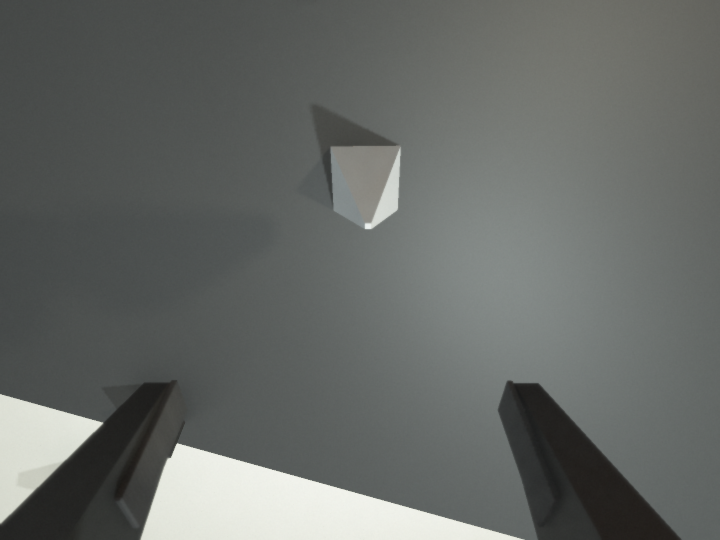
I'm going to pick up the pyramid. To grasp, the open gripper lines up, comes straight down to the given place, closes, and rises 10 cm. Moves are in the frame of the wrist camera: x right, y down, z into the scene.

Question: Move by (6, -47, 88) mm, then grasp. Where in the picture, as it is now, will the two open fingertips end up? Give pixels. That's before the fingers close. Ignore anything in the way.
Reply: (275, 239) and (448, 240)

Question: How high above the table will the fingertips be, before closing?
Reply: 29 mm

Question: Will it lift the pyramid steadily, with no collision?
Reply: No

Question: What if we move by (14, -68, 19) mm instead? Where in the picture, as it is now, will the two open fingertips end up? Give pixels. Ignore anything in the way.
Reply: (256, 154) and (526, 157)

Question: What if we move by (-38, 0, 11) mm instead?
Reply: (66, 382) and (356, 383)

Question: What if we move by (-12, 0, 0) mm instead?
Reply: (138, 394) and (457, 395)

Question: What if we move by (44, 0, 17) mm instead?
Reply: (355, 377) and (627, 377)

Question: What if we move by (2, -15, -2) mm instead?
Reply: (188, 337) and (512, 338)

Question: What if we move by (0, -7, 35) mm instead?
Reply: (227, 342) and (466, 343)

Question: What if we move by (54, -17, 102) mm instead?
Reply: (374, 300) and (535, 300)
